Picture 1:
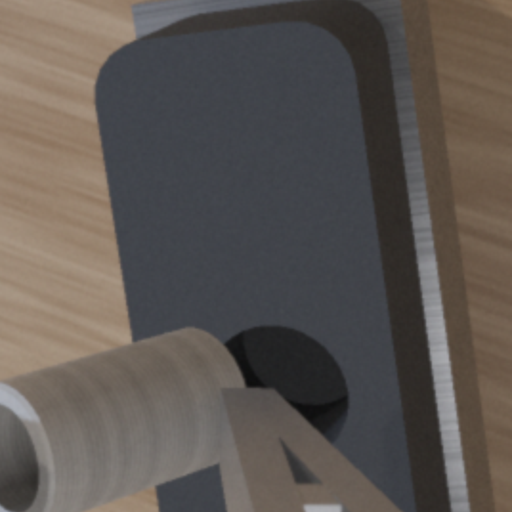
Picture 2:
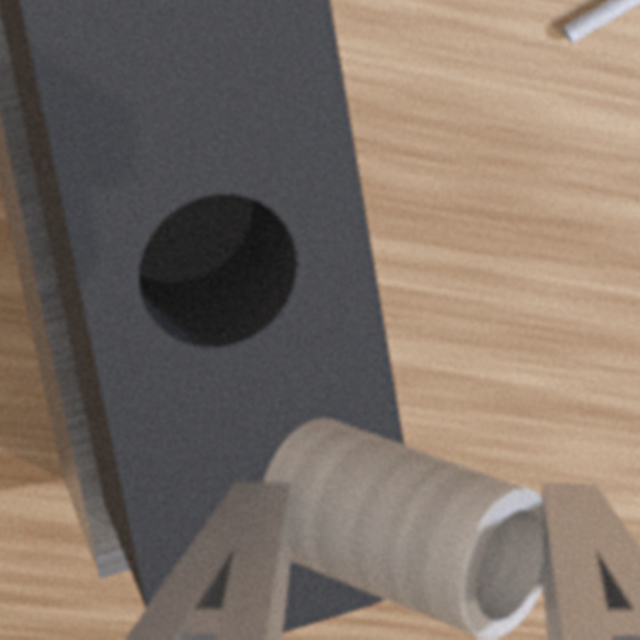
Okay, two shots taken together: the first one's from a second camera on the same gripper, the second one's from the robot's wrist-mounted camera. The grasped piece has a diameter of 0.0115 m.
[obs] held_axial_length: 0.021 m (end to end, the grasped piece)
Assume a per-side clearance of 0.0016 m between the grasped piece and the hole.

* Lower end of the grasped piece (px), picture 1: [201, 394]
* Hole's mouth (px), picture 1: [276, 395]
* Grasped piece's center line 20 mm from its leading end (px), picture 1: [11, 456]
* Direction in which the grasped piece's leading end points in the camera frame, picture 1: [0.77, -0.11, 0.63]
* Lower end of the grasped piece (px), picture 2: [308, 488]
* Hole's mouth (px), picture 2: [218, 271]
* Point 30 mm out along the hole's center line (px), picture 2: [303, 399]
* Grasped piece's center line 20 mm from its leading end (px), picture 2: [504, 563]
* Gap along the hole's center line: 26 mm
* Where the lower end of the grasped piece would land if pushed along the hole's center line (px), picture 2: [234, 365]
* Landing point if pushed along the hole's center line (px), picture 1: [265, 305]
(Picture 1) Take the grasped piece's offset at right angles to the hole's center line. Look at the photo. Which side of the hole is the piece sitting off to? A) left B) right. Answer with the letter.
A
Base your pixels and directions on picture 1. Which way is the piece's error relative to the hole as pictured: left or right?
Left
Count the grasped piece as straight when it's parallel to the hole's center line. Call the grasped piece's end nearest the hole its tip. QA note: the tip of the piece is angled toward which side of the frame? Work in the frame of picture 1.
Right
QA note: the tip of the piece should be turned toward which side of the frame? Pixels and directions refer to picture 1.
Left
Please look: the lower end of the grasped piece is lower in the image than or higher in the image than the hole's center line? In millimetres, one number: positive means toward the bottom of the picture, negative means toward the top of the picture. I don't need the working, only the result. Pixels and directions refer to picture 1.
-9
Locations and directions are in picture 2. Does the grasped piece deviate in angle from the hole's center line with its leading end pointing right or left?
Left
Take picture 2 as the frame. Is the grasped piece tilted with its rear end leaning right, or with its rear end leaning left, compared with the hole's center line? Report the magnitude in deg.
Right, 33°
